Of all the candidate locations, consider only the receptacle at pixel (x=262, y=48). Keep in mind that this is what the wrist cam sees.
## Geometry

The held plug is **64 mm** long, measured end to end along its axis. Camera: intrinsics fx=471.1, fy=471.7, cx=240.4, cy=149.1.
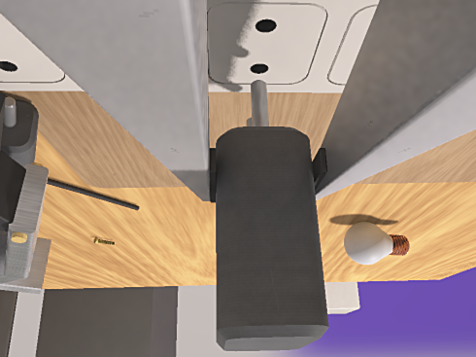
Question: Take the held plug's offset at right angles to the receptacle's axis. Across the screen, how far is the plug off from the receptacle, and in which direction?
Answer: 2.4 mm to the left

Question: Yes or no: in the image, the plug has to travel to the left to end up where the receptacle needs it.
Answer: No

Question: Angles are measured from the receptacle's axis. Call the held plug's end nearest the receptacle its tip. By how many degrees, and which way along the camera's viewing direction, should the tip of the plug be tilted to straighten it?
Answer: 4° toward the camera

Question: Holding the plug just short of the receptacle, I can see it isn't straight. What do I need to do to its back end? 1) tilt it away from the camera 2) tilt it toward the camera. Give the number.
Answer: 1

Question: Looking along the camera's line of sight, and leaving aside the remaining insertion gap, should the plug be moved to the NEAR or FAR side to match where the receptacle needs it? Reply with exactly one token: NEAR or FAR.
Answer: NEAR

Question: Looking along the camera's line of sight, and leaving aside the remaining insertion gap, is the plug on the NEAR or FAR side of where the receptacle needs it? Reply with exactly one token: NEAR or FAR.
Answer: FAR

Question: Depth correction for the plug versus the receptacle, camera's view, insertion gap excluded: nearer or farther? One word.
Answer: nearer
